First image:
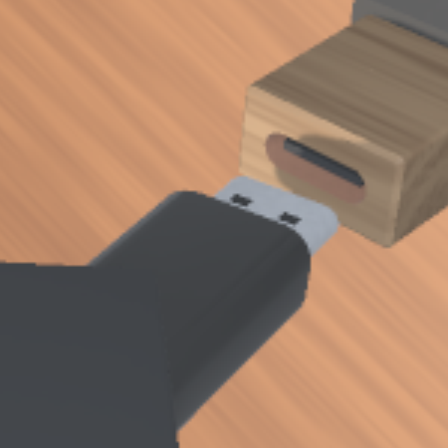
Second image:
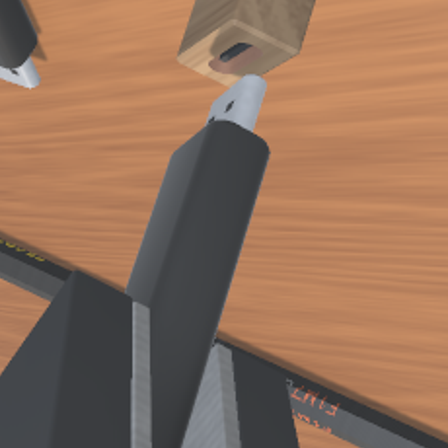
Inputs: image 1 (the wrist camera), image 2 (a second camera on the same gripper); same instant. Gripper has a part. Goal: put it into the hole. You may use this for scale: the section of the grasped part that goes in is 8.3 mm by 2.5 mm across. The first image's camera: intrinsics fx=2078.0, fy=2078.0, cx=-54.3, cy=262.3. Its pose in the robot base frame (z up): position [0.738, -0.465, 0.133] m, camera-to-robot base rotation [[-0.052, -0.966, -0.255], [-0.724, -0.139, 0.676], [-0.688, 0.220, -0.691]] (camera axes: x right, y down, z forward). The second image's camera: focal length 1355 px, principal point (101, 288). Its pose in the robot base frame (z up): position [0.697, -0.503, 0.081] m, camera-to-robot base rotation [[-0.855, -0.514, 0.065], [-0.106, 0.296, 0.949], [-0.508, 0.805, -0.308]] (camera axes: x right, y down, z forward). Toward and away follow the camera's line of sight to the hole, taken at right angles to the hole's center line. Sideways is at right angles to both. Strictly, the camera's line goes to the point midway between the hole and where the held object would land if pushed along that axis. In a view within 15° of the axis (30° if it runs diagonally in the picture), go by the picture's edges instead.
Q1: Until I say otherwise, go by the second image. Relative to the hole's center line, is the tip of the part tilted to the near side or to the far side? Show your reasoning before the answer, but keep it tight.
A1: If it were straight, the part would be seen about 66° from end-on
It's seen about 55° from end-on
Its tail end leans 66 - 55 = 11° to the near side, so its tip points to the far side
So: far side

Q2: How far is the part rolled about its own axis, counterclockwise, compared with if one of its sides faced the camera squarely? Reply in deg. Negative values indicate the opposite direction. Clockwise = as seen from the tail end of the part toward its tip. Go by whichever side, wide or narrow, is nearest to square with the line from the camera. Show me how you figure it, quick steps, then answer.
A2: Across its tip, its midline runs from (229, 87) to (250, 99)
Square to the camera, that would run from (227, 89) to (251, 97)
So it's rolled about 21° clockwise
So: -21

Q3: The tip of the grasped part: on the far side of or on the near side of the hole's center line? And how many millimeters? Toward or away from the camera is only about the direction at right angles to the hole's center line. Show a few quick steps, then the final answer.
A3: The second image: tip at (239, 93), hole at (234, 59)
The first image: tip at (284, 204), hole at (314, 168)
Let g be the gap along the axis, d the offset away from the second image's camera, and s the offset to the right in the second image
s ≈ 1.5 mm
In the second image it looks 3.0 mm out along the axis: 0.91 g + 0.42 d = 3.0
In the first image it looks 1.0 mm across the axis (down is positive): -0.5 d + 0.86 s = 1.0
Solving: g = 3.0 mm, d = 0.6 mm
So: far side, 0.6 mm

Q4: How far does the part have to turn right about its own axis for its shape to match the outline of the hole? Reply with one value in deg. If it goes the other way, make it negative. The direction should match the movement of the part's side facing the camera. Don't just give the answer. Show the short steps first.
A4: Across its tip, its midline runs from (229, 87) to (250, 99)
Matched to the hole, that would run from (229, 87) to (250, 99)
So it's rolled about 0°
So: 0

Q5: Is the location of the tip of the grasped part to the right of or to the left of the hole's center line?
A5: right

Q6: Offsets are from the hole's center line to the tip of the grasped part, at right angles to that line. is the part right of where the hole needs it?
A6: yes
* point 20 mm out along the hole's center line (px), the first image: (122, 293)
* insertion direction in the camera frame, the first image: [0.71, -0.42, 0.56]
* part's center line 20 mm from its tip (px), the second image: (184, 265)
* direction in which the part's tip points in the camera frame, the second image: [0.30, -0.85, 0.43]
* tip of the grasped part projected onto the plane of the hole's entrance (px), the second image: (248, 65)
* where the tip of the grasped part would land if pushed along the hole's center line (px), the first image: (311, 187)
